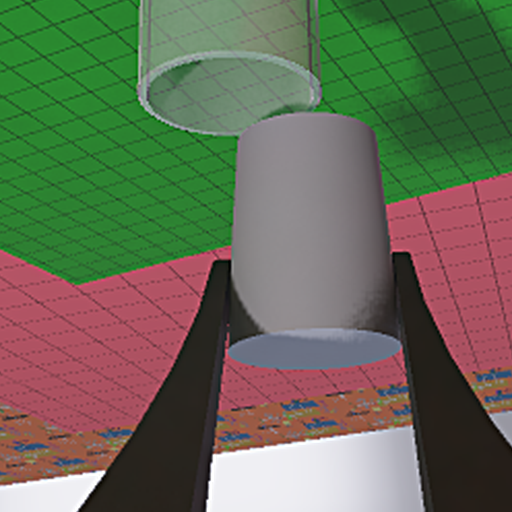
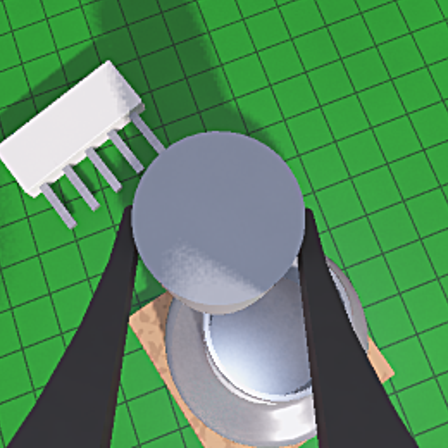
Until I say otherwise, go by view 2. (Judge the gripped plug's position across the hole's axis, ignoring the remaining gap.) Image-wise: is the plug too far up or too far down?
Too far up
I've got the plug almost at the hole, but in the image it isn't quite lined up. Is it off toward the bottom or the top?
top
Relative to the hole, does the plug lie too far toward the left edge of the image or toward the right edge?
It lies too far toward the left edge.
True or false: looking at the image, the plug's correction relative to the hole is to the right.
True
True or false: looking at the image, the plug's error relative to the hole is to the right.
False
